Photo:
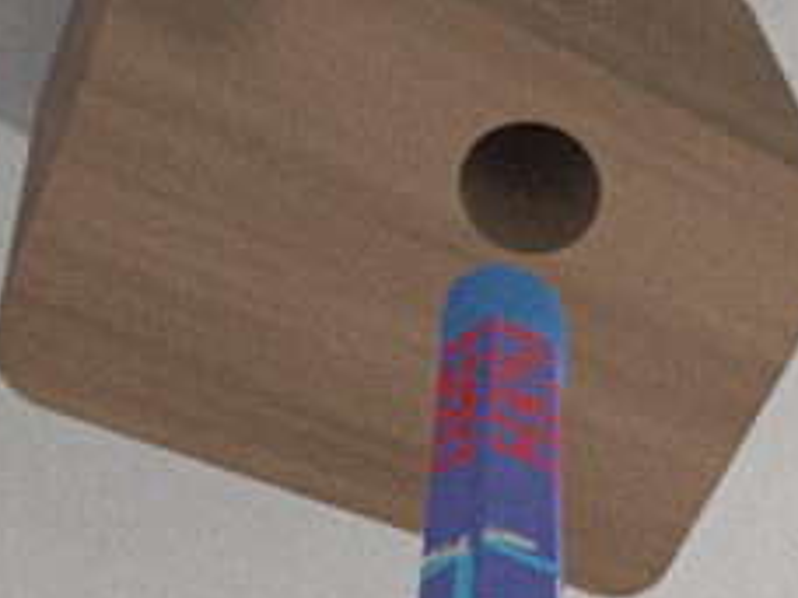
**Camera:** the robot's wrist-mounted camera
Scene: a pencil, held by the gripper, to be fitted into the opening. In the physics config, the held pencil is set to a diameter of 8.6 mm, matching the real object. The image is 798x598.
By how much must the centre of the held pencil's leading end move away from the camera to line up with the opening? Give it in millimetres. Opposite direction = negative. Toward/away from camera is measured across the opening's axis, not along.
-0.1

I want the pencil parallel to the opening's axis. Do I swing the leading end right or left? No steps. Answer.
left

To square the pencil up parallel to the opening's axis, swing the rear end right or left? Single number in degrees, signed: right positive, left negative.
+5

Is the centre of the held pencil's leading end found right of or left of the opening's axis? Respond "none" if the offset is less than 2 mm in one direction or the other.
left

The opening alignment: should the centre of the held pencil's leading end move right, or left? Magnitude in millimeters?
3.9 mm right

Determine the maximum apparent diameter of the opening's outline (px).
145

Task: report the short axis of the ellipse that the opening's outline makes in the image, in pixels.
132

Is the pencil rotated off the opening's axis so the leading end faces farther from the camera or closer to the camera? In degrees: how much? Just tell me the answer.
4° farther

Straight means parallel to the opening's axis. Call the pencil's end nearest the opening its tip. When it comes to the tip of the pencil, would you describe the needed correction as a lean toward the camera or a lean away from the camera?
Toward

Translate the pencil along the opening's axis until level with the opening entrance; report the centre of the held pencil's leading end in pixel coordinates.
[481, 197]

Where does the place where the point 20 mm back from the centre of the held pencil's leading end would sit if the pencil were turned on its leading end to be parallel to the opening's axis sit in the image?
[531, 459]

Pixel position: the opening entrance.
[530, 189]

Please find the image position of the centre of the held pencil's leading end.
[504, 315]

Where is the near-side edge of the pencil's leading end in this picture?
[495, 272]

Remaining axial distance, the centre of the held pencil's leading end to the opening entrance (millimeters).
20.0 mm

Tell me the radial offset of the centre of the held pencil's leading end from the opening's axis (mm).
3.9
